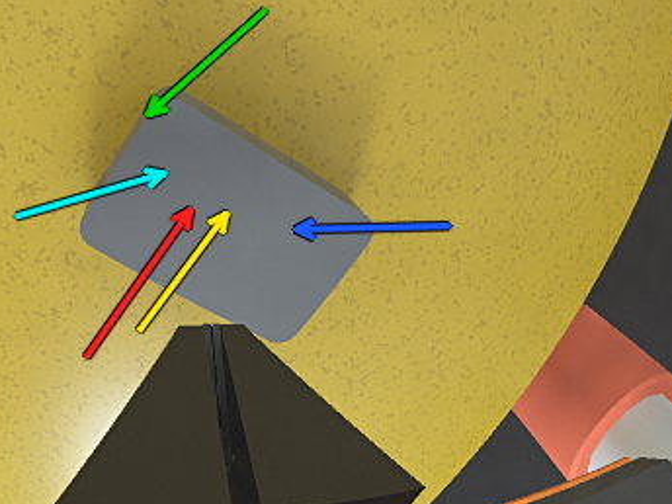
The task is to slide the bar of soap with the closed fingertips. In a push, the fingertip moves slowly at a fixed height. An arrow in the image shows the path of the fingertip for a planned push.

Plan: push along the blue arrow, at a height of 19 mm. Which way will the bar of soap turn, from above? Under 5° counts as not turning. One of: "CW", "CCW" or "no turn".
no turn

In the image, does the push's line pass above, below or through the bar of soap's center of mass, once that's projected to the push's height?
Through it

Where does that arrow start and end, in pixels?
From (448, 226) to (296, 229)
